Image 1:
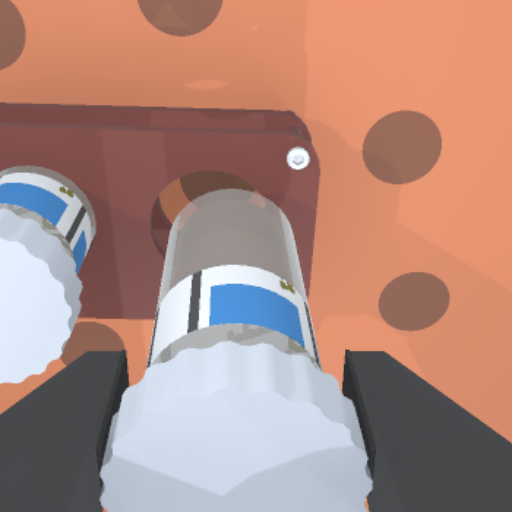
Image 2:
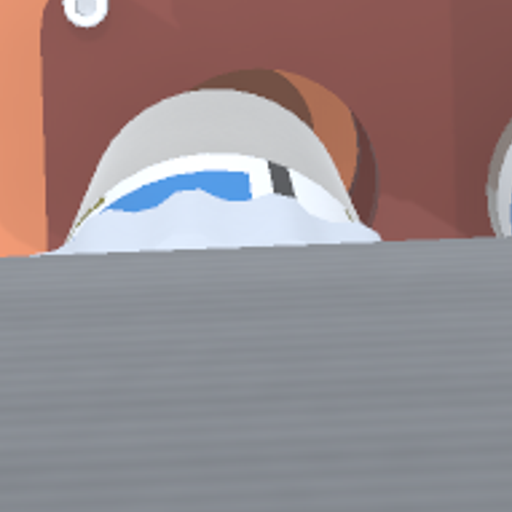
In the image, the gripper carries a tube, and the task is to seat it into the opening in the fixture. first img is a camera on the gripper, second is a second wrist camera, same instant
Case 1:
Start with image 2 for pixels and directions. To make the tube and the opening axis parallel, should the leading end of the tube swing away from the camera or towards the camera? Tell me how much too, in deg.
Towards, 1 degree
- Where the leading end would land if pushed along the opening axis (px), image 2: (215,191)
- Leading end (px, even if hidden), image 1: (231,243)
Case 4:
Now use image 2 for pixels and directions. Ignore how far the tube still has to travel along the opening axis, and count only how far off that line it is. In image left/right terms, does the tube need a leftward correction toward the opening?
No
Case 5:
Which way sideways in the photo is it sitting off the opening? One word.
left
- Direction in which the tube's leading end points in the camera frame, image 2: [-0.01, -0.17, 0.99]
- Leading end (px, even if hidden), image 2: (216,212)
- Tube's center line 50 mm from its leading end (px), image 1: (234,409)
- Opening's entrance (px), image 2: (257,189)
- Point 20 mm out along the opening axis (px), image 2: (268,242)
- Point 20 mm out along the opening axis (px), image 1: (206,271)
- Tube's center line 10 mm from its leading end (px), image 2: (216,239)
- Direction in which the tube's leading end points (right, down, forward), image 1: [-0.01, -0.40, 0.92]
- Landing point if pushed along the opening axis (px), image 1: (231,225)
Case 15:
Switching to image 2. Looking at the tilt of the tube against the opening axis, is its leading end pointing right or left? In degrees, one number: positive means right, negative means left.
1
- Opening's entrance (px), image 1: (210,226)
